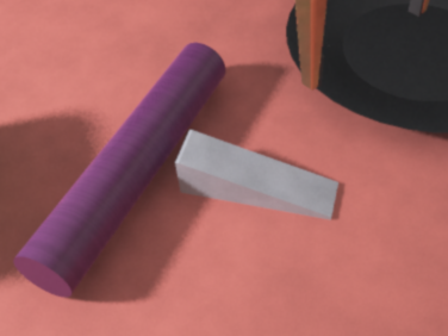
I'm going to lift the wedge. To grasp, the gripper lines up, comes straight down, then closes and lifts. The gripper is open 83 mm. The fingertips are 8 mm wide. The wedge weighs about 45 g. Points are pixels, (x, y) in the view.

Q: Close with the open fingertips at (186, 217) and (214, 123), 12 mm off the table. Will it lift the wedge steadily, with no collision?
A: Yes
